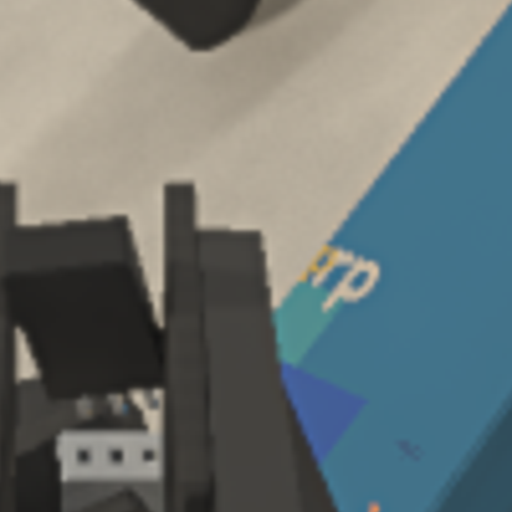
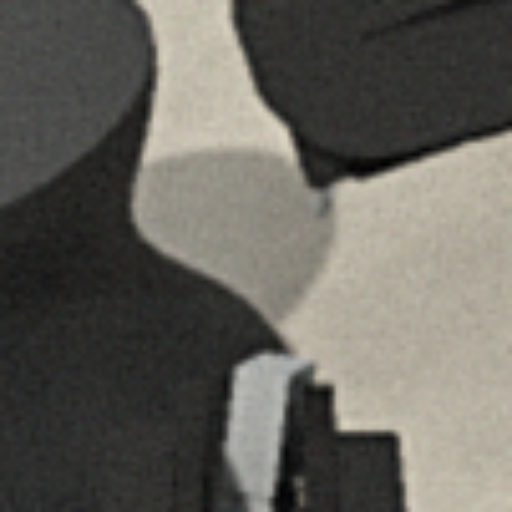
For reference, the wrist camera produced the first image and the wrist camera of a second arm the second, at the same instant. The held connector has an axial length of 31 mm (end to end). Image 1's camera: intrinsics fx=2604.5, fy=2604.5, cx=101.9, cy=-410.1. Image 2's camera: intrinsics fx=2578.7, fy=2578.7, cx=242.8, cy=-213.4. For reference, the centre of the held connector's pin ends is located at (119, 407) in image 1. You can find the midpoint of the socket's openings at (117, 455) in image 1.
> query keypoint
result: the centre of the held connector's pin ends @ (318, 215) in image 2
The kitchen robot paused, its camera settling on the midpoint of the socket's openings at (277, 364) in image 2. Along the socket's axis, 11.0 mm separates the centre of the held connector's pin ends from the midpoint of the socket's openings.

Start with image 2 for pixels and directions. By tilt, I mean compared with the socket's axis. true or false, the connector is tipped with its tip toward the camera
false
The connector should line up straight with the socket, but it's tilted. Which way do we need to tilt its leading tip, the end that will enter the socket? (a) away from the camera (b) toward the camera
b
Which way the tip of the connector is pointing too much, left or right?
It points too much to the left.
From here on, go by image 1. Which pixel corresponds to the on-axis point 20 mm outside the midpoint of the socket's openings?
(120, 328)
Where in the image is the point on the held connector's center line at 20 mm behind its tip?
(85, 308)
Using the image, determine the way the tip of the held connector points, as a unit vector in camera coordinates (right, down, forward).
[0.12, 0.59, 0.80]
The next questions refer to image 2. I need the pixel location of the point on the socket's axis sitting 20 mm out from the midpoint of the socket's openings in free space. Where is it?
(312, 87)
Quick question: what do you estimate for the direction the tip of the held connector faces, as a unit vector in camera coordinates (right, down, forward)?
[-0.22, 0.97, 0.10]
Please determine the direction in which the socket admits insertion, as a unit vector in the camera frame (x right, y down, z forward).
[-0.13, 0.99, -0.07]
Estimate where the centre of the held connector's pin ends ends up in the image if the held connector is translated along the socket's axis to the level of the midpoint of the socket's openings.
(298, 367)
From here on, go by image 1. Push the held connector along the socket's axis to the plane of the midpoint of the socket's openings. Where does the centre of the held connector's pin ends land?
(117, 475)
